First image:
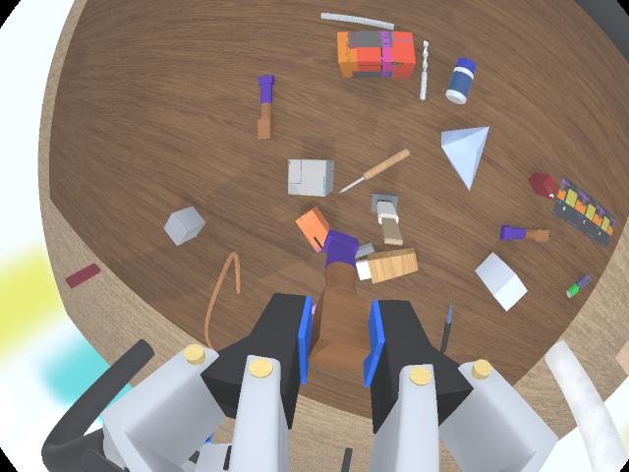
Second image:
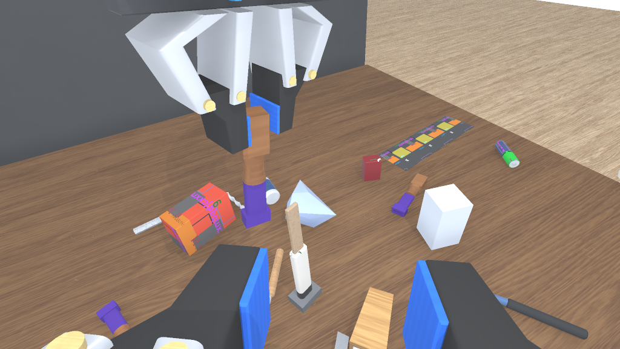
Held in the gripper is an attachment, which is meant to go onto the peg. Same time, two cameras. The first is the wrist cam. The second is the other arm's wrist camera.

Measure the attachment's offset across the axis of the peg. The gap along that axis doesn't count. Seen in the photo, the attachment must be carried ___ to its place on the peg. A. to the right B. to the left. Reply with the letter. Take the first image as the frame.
A
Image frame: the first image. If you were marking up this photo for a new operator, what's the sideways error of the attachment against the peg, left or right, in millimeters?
Left, 30.1 mm
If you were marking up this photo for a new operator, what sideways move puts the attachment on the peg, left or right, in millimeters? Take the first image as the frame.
Right, 30.1 mm
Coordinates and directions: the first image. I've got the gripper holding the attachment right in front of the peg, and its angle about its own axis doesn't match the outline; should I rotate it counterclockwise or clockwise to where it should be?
Rotate it 18° counterclockwise.
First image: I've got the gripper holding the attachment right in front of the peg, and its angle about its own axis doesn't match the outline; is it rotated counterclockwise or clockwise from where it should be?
It's rotated 18° clockwise from where it should be.
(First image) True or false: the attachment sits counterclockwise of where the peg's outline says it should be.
False.
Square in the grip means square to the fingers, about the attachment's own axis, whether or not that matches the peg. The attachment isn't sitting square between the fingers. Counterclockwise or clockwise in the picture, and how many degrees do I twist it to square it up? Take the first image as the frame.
Counterclockwise, 18°
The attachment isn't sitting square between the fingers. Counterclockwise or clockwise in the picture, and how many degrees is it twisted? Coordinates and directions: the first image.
Clockwise, 18°
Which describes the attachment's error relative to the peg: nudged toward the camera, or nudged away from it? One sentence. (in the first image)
It's nudged toward the camera.
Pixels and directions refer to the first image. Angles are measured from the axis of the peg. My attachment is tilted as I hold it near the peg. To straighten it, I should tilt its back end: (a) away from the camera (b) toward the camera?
b
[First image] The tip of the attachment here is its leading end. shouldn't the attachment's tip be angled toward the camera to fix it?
no
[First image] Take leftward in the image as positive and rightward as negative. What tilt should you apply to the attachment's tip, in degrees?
-7°
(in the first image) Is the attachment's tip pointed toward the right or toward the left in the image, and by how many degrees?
Toward the left, 7°
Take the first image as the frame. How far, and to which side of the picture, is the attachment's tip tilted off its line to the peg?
7° to the left
